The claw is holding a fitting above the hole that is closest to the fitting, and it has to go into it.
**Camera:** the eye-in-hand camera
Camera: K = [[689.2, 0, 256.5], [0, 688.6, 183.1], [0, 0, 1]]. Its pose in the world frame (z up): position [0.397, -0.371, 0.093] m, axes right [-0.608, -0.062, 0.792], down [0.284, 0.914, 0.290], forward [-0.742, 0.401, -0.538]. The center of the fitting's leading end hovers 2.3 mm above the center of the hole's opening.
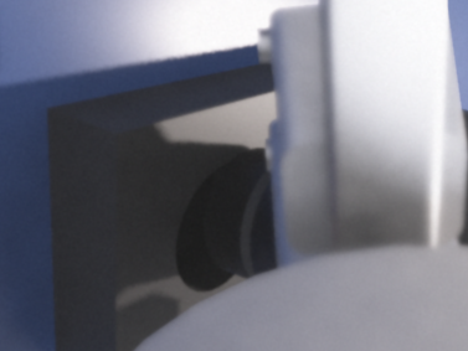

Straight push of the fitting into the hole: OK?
No. Tilt the fitting's rear end 4° down in the image and 4° away from the camera, pivoting on its tip. Shift the fitting 5 mm down in the image and 1 mm towards the camera. Then push it straight in.
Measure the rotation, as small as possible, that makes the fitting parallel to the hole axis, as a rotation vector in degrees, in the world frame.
[-5, -1, 0]
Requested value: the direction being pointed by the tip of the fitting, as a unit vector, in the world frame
[-0.02, 0.09, -1.00]
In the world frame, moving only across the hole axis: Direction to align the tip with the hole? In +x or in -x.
+x
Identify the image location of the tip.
[245, 209]
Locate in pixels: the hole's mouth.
[223, 227]
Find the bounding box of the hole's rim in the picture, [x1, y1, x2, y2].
[175, 161, 265, 292]
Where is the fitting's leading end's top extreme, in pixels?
[265, 152]
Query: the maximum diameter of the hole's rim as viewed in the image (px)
138
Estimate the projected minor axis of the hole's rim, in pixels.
77
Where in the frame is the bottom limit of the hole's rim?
[197, 291]
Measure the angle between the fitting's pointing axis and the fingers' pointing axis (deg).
51
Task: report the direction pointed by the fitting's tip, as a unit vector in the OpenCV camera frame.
[-0.78, -0.21, 0.59]
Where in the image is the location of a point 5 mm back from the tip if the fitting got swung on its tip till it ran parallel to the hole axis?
[265, 217]
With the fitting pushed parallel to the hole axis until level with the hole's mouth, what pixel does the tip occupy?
[235, 205]
